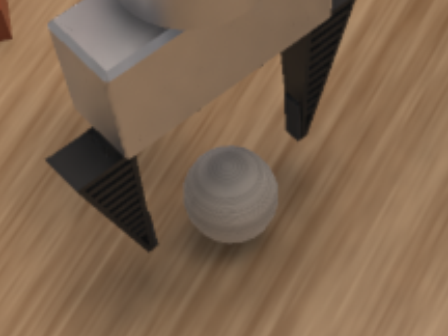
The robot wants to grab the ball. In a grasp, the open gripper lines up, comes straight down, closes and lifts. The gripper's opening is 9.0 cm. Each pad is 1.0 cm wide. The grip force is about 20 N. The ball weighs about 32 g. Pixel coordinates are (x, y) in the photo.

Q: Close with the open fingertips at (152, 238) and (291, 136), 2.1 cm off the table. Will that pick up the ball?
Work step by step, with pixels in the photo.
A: Way in: clear.
The fingers overlap it by 2.5 cm from their tips.
Width at the pads: 4.6 cm
Once gripped, the pads press on it head-on.
Weight: about 32 g
Center of mass: (230, 194), 0.7 cm horizontally from the middle of where it's gripped
The pads can hold that.
Answer: Yes
